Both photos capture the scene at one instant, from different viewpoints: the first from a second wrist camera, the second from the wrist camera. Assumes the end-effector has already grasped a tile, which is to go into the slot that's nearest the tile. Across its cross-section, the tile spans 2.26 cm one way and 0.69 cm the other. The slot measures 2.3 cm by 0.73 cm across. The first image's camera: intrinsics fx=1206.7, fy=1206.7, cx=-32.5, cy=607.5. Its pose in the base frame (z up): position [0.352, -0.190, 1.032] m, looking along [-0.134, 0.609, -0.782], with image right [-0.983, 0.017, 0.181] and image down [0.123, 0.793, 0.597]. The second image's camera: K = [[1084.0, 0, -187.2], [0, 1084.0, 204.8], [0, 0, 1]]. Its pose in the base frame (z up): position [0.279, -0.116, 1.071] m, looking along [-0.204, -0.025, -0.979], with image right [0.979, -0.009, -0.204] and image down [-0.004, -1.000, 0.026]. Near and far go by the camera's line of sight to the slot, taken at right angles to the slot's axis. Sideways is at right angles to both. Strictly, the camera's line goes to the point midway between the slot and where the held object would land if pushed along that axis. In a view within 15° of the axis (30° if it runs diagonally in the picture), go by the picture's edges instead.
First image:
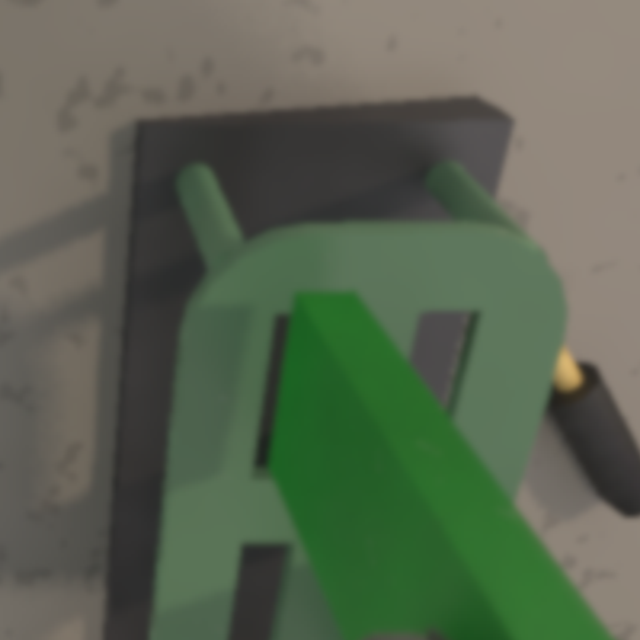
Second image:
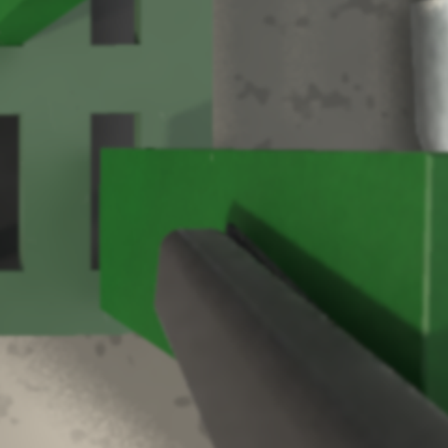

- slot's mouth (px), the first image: (291, 400)
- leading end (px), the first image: (309, 383)
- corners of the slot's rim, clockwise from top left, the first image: (275, 313), (336, 312), (306, 479), (250, 480)
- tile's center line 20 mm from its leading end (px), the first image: (356, 466)
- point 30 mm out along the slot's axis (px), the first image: (350, 536)
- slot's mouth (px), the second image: (115, 191)
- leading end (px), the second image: (124, 228)
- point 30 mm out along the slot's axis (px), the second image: (182, 194)
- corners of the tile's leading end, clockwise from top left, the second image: (100, 148), (149, 147), (148, 308), (99, 308)
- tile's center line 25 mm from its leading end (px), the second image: (177, 245)
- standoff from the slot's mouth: 5.5 mm
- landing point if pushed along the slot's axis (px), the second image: (114, 226)
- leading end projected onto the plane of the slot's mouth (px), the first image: (299, 362)
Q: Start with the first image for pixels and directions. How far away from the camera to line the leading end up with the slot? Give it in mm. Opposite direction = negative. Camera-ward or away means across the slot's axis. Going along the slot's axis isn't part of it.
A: 4.4
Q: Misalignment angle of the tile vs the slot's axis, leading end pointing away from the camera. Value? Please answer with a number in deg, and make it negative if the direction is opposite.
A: 1
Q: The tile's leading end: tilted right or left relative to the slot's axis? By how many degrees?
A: 2 deg left
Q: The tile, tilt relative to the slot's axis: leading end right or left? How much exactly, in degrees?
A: 2 deg left
